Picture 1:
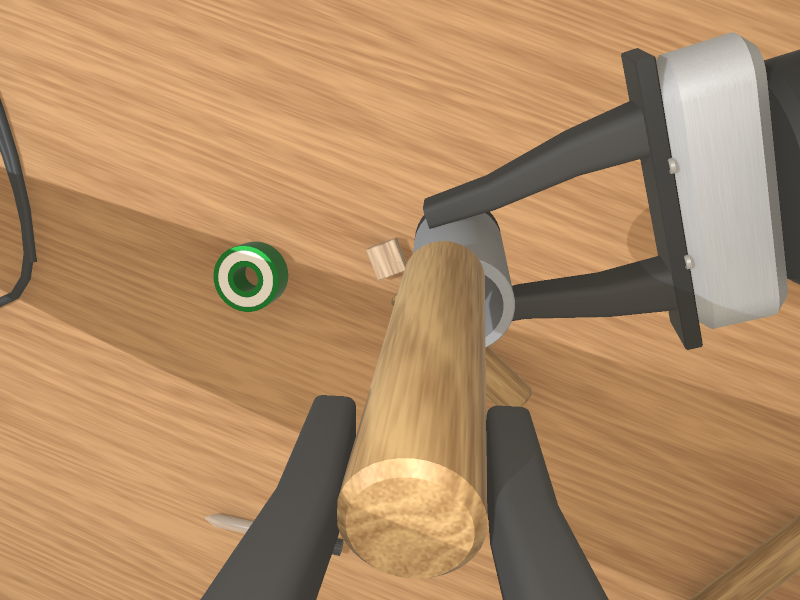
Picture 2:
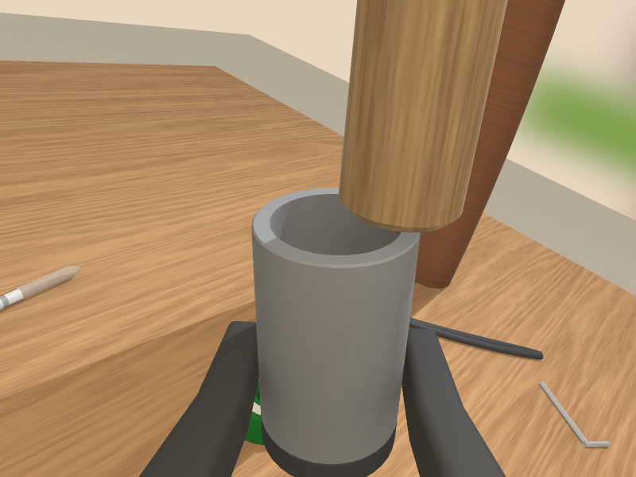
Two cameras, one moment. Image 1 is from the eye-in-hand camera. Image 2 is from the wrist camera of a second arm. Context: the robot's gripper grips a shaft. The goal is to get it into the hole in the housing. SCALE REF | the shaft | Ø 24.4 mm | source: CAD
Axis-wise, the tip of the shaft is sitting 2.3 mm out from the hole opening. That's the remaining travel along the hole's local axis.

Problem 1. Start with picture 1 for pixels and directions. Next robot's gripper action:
Swing the shaft's back end 2.8° right and 2.4° away from the camera, pivoting on its tip. Move the shaft 4.9 mm right and 11.5 mm away from the camera. Then push it straight in.
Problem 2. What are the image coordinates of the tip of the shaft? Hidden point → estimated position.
(444, 277)
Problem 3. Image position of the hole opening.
(461, 307)
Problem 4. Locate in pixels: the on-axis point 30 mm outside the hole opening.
(463, 357)
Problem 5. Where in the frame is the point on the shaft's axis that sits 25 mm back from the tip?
(439, 311)
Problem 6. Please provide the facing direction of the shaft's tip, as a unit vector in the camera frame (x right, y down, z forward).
[0.11, -0.40, 0.91]
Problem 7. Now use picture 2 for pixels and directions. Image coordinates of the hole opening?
(335, 221)
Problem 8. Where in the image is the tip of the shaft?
(398, 209)
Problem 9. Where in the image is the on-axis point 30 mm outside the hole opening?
(341, 66)
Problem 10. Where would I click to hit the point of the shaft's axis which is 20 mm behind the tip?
(413, 109)
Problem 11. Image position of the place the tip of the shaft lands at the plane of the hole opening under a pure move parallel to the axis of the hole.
(397, 219)
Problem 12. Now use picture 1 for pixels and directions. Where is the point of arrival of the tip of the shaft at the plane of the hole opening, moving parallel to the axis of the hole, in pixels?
(444, 274)
